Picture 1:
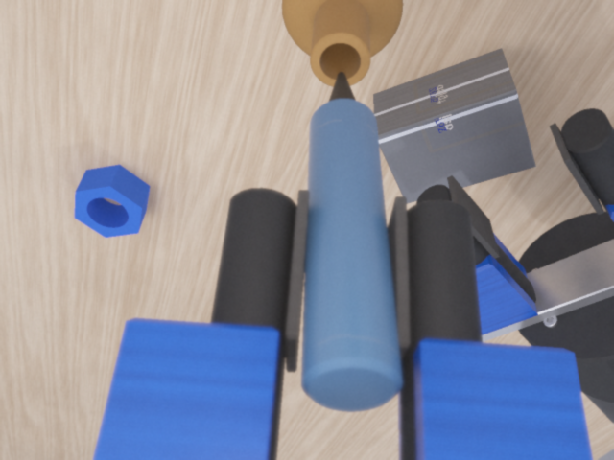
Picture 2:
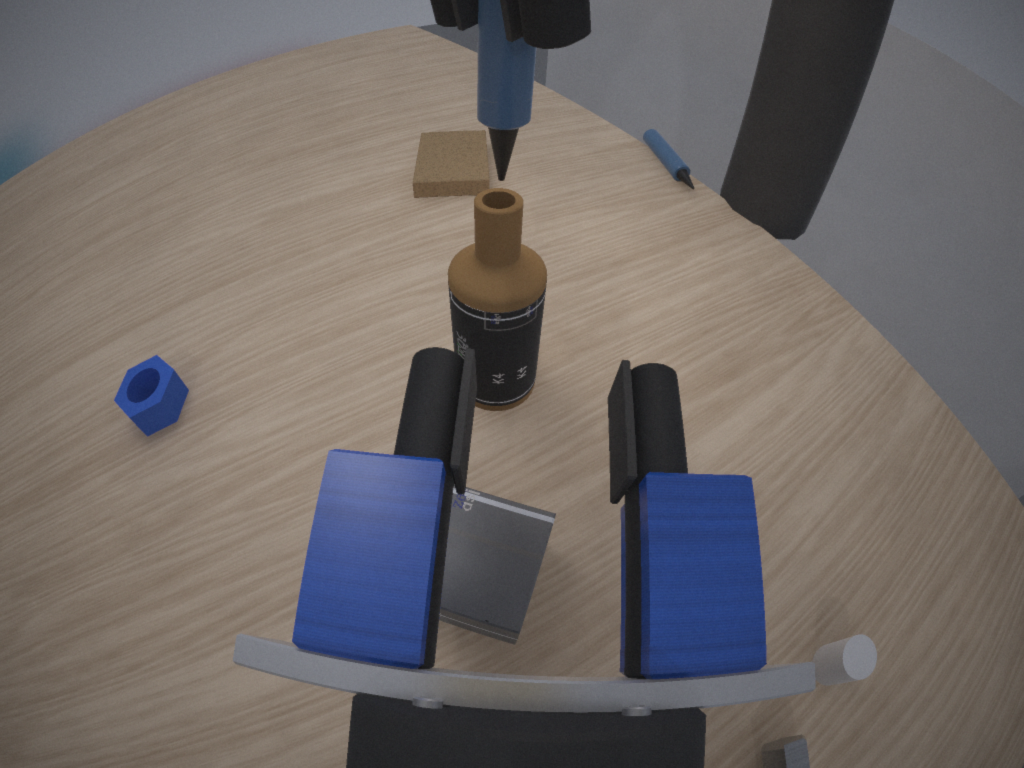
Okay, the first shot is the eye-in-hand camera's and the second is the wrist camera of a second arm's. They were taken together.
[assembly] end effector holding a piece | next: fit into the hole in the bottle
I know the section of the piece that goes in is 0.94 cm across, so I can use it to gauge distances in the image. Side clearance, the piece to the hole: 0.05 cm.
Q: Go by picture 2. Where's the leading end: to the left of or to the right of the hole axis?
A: right
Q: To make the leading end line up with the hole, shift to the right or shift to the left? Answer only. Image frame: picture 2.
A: left
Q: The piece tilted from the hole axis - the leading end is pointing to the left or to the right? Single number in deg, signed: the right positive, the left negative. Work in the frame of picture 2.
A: -1
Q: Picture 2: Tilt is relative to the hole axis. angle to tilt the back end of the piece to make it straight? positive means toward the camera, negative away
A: -2°
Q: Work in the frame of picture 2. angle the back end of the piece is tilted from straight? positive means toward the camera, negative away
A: +2°
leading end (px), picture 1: (341, 75)
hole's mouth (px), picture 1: (340, 62)
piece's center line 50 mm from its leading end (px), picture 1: (346, 221)
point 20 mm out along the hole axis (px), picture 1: (338, 106)
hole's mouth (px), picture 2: (498, 199)
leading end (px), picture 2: (501, 179)
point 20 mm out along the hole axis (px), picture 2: (500, 142)
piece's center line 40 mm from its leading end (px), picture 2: (506, 53)
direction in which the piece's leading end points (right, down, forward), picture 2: [-0.05, 0.56, 0.83]
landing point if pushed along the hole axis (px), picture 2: (500, 199)
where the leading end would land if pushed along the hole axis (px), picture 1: (341, 60)
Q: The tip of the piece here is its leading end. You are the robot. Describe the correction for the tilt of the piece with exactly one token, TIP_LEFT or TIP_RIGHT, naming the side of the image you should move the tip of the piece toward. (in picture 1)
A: TIP_RIGHT
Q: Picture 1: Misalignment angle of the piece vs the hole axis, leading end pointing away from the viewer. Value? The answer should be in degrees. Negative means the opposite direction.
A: -1
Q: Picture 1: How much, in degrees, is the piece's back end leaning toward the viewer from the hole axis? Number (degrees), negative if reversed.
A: -1
